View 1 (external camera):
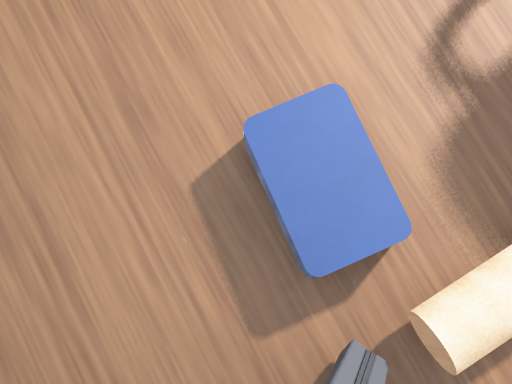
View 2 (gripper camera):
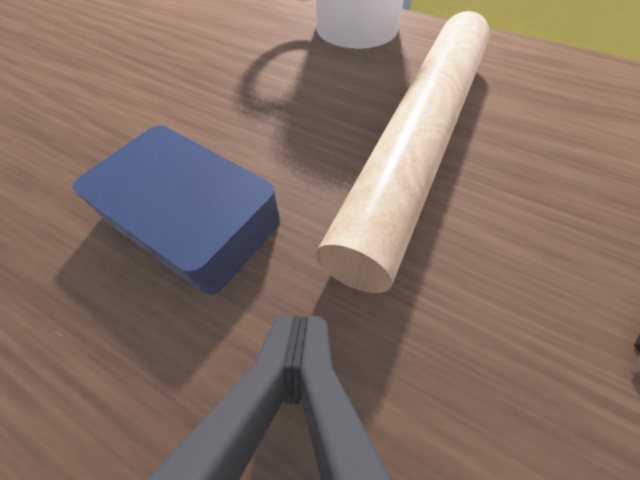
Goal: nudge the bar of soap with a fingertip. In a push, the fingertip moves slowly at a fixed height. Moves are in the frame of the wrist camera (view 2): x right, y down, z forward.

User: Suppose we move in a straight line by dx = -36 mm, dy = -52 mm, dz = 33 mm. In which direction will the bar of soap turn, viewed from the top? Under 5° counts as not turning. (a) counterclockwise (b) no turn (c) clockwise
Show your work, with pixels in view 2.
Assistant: The push goes from (301, 331) to (233, 207).
In view 2, it goes mostly up.
The center of mass is at (182, 203). Projected to the push's height, it's at (186, 208).
The push's line passes right of the center of mass.
Pushing up, right of the center of mass, turns it counterclockwise.
Answer: a

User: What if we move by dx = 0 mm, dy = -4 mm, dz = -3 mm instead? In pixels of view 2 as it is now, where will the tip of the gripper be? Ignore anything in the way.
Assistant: (300, 323)

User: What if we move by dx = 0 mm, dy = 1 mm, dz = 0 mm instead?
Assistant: (301, 332)
